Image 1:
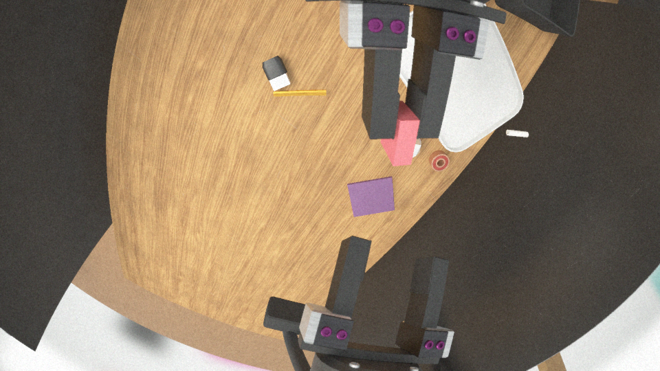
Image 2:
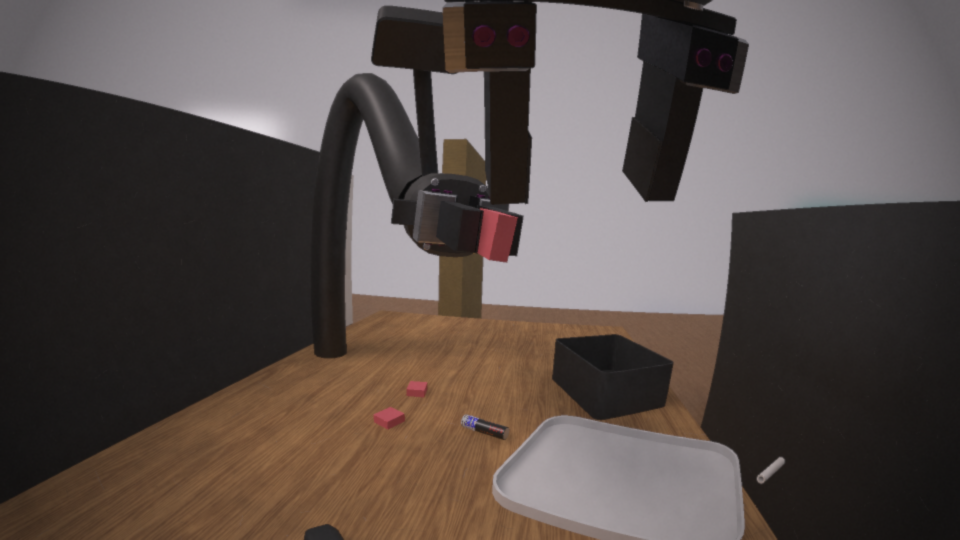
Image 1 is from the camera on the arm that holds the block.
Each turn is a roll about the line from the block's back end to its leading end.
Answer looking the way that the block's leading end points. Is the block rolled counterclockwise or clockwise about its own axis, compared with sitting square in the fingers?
Counterclockwise

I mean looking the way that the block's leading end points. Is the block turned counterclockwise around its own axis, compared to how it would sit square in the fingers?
Yes

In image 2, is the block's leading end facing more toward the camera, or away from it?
Toward
